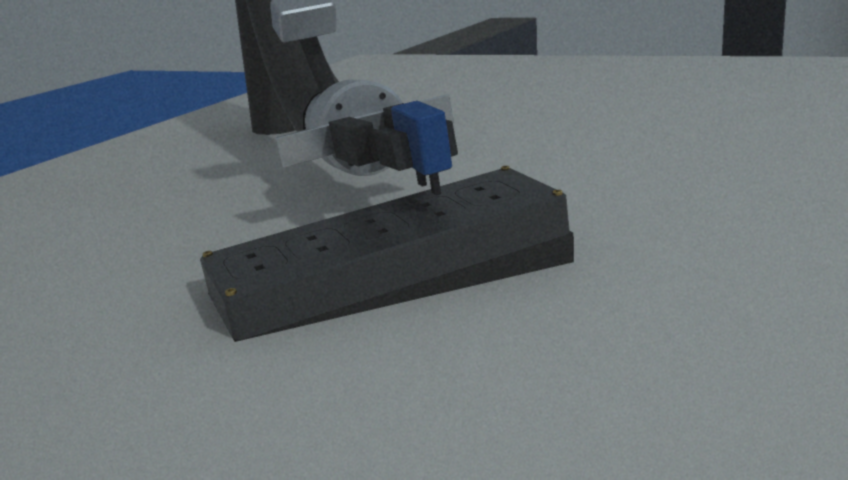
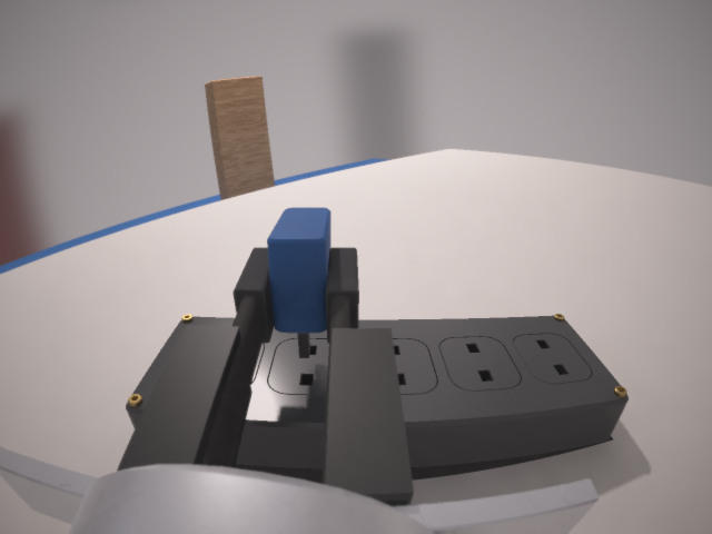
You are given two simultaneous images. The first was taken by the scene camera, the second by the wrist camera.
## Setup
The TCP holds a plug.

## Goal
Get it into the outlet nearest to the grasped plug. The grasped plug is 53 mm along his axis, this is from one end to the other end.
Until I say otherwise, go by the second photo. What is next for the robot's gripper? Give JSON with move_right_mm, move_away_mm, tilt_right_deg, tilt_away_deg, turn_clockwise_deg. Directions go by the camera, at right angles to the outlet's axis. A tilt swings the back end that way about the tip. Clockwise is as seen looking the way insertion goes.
{"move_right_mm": 0.0, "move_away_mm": 0.3, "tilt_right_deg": 0, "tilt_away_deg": 0, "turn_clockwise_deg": 0}
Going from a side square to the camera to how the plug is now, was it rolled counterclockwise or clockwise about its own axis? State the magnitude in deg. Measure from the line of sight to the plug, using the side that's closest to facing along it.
7° clockwise
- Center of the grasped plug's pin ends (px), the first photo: (429,189)
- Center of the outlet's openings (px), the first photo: (432,208)
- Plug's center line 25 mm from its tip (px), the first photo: (423,151)
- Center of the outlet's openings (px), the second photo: (308,364)
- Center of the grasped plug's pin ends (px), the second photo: (307,339)
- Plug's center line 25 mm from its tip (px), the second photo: (304,287)
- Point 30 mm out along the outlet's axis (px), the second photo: (305,305)
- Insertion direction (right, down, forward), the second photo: [-0.01, 0.92, 0.39]
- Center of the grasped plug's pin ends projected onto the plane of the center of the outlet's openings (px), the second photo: (308,364)
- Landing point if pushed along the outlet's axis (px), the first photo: (432,208)
